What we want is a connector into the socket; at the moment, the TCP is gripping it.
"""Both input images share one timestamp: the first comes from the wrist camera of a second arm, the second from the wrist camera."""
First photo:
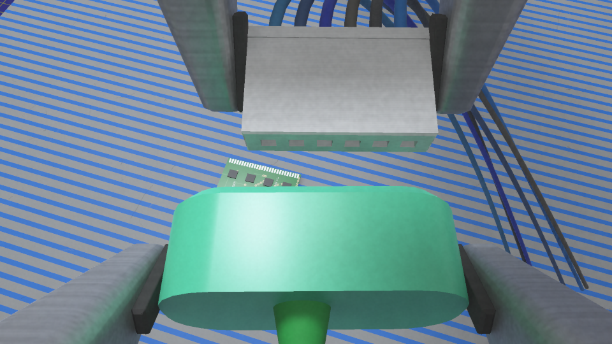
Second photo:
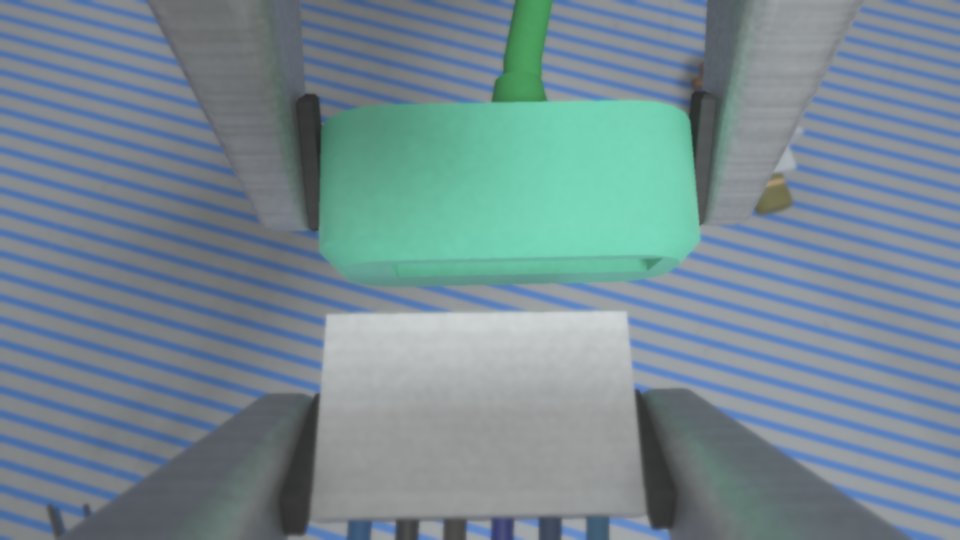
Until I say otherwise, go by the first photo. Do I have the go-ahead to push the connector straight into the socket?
Not yet. Tilt the connector's rear end 12° away from the camera, pivoting on its leading end. Shift the connector 5.6 mm left and 6.7 mm away from the camera. Then guide it straight in.
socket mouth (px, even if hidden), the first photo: (302, 204)
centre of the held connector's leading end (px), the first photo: (338, 143)
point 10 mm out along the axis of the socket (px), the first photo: (302, 150)
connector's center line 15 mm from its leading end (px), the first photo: (337, 58)
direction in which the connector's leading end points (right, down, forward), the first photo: [-0.01, 0.94, -0.35]
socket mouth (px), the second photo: (525, 267)
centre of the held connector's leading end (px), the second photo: (477, 321)
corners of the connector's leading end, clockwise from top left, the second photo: (327, 311), (626, 308), (613, 330), (339, 333)
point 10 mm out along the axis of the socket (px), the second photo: (528, 359)
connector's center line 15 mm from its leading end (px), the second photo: (478, 479)
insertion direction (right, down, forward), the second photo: [-0.03, -0.98, 0.20]
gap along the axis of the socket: 6.6 mm
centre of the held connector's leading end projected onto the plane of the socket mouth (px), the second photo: (475, 255)
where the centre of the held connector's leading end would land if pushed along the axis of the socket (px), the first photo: (340, 181)

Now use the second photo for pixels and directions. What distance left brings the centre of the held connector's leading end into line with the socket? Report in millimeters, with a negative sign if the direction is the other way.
-5.2

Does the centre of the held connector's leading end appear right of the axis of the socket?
no
